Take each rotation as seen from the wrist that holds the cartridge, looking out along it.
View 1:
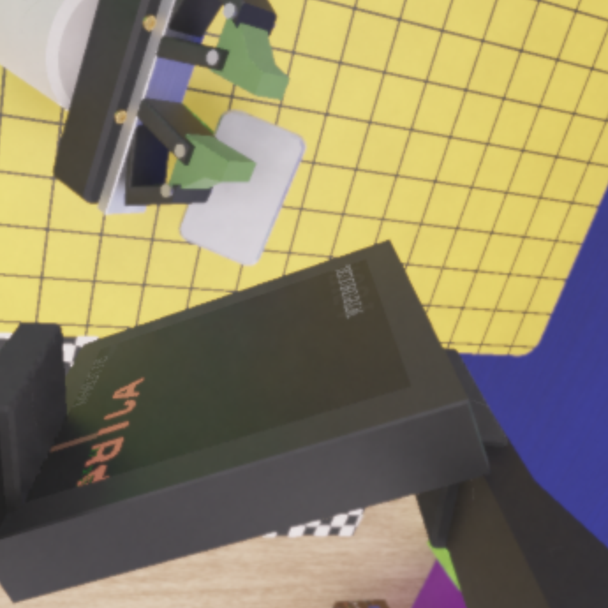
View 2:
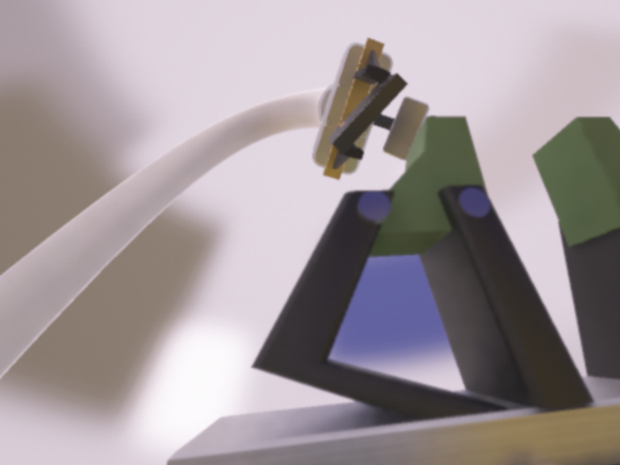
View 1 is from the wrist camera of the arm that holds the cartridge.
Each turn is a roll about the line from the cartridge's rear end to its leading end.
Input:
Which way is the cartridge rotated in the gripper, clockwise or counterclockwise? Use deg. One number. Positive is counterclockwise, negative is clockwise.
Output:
25
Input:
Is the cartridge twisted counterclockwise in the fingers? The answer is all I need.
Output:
Yes
